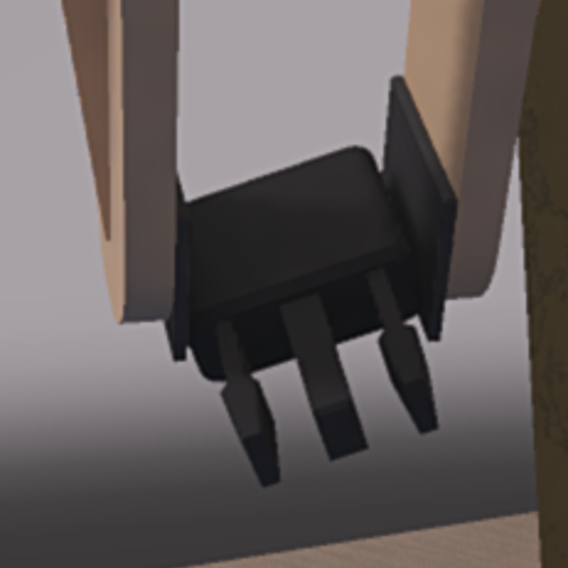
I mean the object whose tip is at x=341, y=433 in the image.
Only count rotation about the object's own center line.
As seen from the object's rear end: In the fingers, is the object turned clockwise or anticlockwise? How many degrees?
Clockwise, 19°

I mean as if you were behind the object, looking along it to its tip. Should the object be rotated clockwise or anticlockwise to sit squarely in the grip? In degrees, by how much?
Anticlockwise, 19°

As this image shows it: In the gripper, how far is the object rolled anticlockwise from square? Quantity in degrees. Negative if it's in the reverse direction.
+19

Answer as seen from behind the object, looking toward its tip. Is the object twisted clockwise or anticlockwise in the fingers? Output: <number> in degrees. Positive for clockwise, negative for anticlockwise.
+19
